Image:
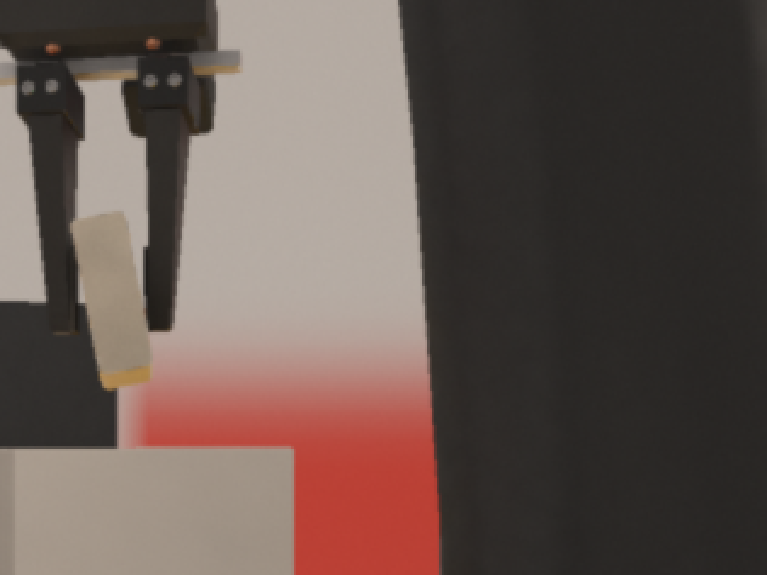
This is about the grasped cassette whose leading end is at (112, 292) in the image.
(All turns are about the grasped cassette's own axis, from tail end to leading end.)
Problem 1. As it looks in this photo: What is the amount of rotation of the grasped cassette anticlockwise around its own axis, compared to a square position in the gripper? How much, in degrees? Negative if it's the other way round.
11

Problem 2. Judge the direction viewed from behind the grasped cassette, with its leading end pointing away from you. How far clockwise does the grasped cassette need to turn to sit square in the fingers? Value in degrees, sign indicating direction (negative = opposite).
-11
